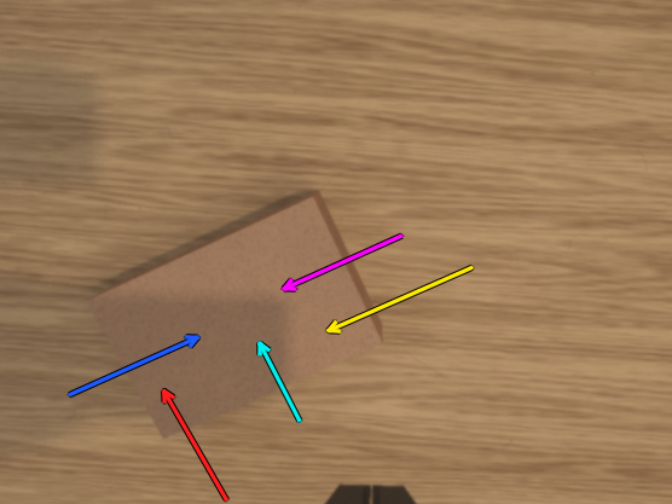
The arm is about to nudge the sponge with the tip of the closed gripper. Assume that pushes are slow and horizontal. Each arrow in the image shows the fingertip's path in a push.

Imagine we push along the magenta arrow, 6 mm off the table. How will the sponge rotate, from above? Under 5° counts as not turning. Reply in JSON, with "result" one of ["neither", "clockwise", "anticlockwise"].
{"result": "neither"}
